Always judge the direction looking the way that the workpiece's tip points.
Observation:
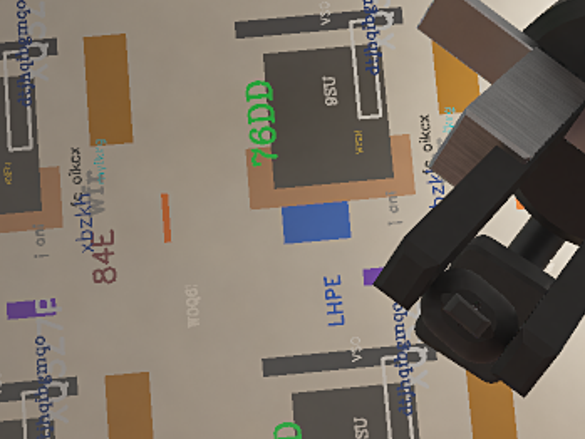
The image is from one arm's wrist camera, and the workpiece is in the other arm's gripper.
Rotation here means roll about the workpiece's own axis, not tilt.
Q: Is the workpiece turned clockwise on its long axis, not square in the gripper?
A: no
